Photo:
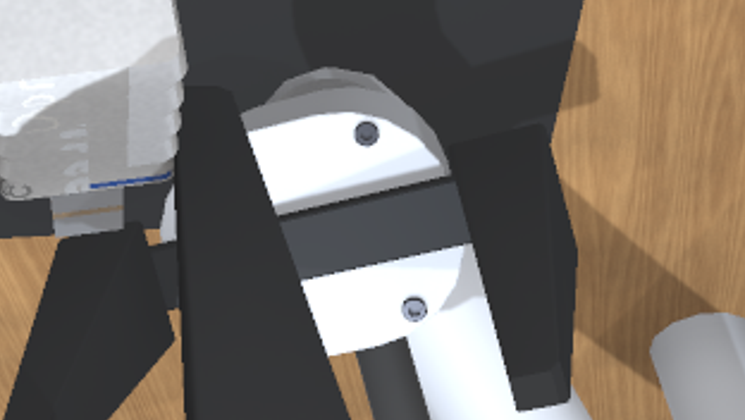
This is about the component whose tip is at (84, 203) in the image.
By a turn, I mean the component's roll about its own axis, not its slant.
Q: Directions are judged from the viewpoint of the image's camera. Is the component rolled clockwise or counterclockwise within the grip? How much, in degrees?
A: Counterclockwise, 7°

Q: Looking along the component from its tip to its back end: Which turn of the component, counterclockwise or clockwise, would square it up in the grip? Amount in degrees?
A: Counterclockwise, 7°
